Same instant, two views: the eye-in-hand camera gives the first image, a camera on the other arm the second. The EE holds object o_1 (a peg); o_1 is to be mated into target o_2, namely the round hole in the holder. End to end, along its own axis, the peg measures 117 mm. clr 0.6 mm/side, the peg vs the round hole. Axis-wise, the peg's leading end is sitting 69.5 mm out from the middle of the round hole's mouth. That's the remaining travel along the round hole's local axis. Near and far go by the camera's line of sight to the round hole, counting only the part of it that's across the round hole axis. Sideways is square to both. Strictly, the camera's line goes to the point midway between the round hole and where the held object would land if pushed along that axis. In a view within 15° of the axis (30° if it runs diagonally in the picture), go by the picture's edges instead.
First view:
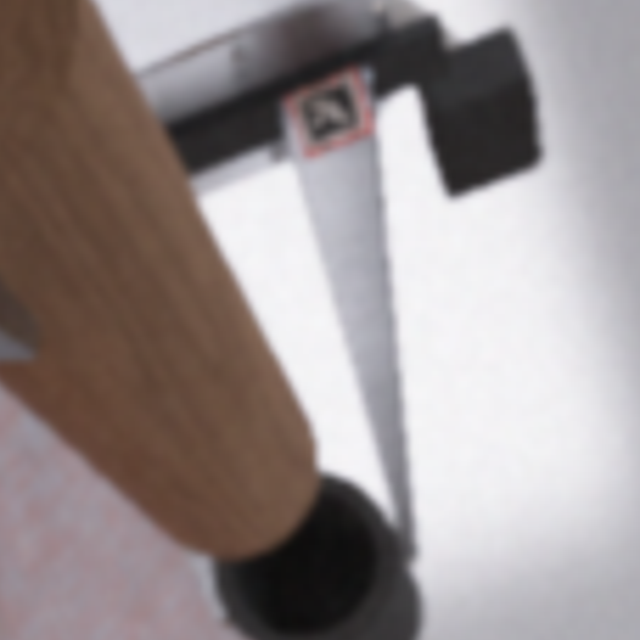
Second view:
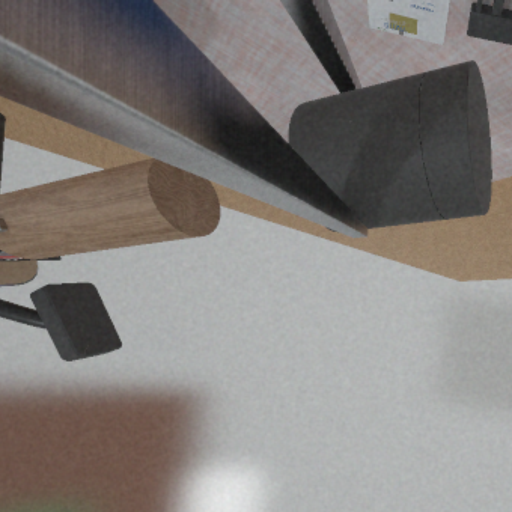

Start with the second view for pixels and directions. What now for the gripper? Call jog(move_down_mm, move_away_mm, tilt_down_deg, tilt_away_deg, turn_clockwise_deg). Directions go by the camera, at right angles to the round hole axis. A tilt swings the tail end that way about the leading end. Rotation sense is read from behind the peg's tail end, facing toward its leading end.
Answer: jog(-0.2, 0.0, 0, 0, 0)
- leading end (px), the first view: [229, 465]
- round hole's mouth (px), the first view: [303, 562]
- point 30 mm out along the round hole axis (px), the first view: [275, 526]
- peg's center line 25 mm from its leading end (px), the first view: [190, 414]
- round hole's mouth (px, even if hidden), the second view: [328, 171]
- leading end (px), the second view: [187, 197]
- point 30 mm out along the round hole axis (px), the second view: [262, 183]
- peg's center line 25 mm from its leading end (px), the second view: [146, 205]
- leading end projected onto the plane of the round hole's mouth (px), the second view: [328, 172]
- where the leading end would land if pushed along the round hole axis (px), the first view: [304, 562]
